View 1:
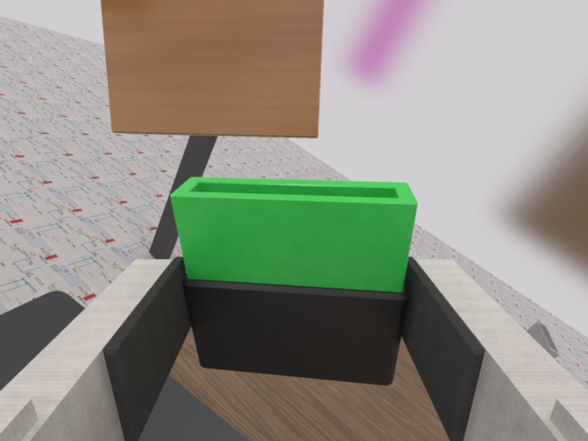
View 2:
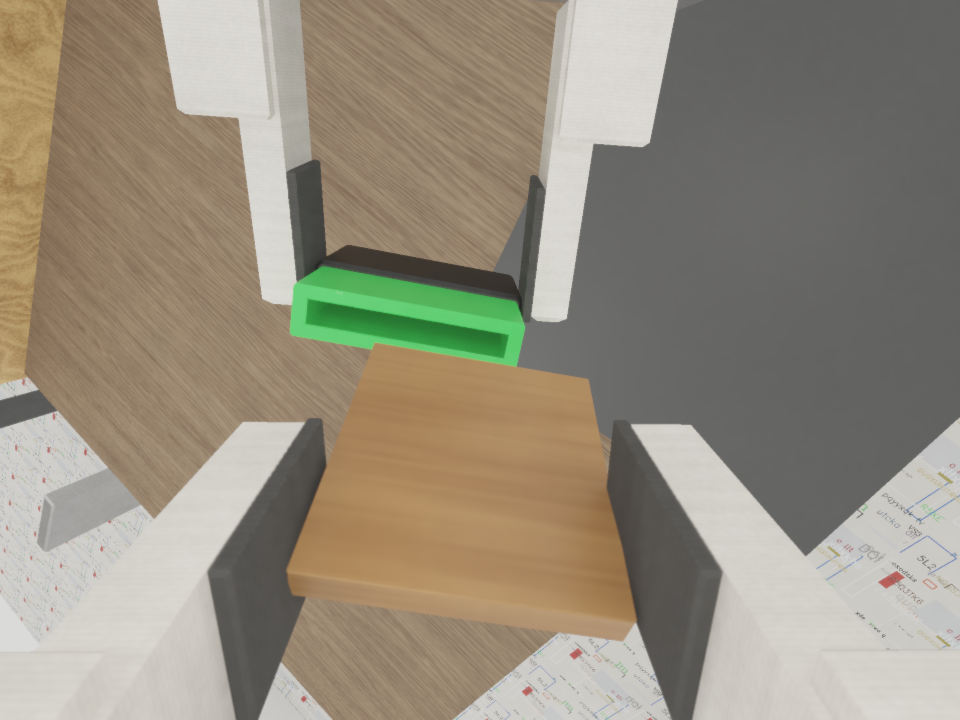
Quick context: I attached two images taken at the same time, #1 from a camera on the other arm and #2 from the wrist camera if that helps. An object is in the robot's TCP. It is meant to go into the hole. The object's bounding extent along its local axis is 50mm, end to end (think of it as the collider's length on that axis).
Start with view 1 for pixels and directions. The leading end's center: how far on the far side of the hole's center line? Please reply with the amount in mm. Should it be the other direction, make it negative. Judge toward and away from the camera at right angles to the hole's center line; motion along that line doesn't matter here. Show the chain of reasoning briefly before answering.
View 1: leading end at (215, 135), hole at (291, 189)
View 2: leading end at (480, 370), hole at (407, 329)
Let g be the gap along the axis, d the offset away from view 1's camera, and s the offset to the right in view 1
s ≈ -15.2 mm
In view 1 it looks 11.6 mm out along the axis: 0.93 g + 0.37 d + 0.04 s = 11.6
In view 2 it looks 2.1 mm out along the axis: 0.3 g + 0.85 d + 0.43 s = 2.1
Solving: g = 10.6 mm, d = 6.4 mm
Final answer: +6.4
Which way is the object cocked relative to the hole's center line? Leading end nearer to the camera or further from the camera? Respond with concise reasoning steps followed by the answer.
If it were straight, the object would be seen about 78° from end-on
It's seen about 92° from end-on
Its rear end leans 92 - 78 = 14° further from the camera, so its leading end points nearer to the camera
Final answer: Nearer
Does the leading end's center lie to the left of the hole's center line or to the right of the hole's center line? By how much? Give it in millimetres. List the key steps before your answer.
Leading end at (215, 135), hole at (291, 189)
Gap along the axis ≈ 10.6 mm
Pushed straight in, it lands at (221, 182)
Its miss has a component of 69.6 px to the left
Scale that way ≈ 4.58 px/mm
Offset = 69.6 / 4.58 = 15.2 mm
Final answer: 15.2 mm left
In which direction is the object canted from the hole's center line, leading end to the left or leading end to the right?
Left
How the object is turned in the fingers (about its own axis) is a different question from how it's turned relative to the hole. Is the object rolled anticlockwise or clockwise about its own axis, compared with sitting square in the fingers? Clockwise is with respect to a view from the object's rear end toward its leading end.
Clockwise
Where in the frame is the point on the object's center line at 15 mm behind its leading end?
(213, 58)
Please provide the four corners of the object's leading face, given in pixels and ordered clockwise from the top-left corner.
(111, 132), (317, 137), (318, 138), (126, 133)
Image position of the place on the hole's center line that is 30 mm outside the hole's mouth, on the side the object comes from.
(288, 25)
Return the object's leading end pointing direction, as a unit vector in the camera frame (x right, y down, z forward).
[-0.03, 0.98, 0.21]
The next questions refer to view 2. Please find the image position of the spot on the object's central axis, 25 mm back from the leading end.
(473, 460)
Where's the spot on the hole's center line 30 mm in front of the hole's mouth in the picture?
(387, 381)
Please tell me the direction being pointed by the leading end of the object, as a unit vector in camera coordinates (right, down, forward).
[0.05, -0.57, 0.82]
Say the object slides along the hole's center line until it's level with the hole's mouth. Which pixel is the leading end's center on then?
(479, 353)
